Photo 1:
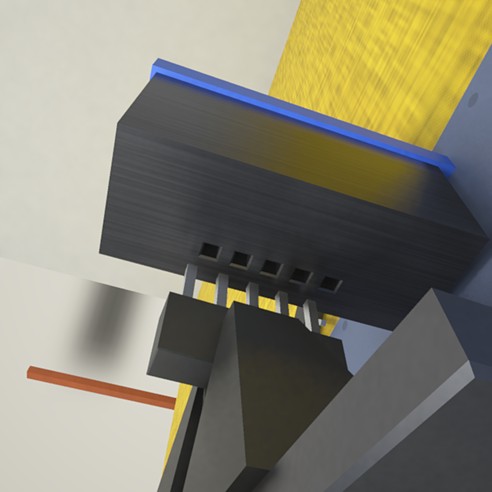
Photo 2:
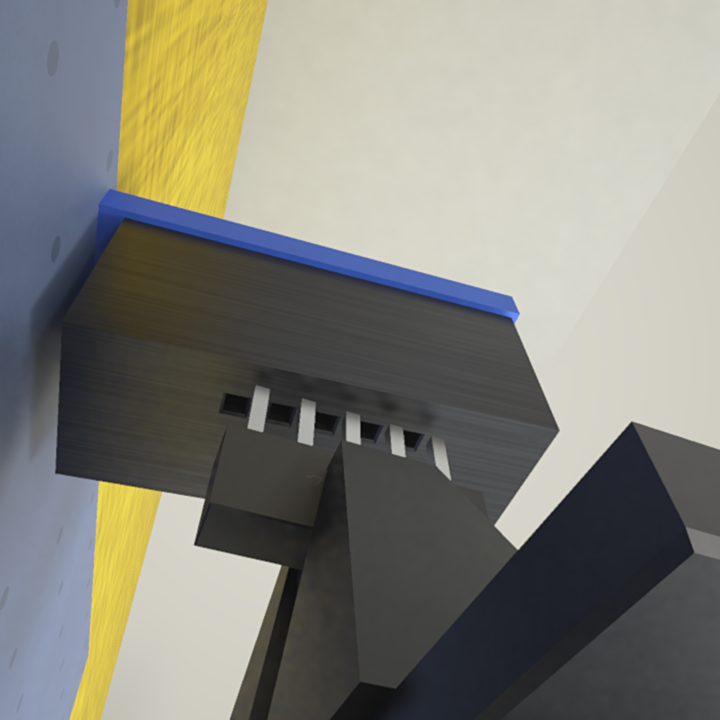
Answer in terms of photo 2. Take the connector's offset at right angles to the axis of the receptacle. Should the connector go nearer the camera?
No

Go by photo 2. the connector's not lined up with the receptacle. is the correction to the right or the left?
to the left

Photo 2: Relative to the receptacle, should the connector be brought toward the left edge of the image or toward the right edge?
It should be brought toward the left edge.

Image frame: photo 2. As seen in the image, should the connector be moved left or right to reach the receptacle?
Left

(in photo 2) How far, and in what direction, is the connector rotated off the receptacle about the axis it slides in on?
4 degrees clockwise

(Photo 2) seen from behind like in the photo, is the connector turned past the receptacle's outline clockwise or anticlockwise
clockwise

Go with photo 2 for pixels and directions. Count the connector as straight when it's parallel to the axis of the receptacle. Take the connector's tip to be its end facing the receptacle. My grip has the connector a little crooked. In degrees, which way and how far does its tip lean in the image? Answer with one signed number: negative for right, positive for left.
-2°
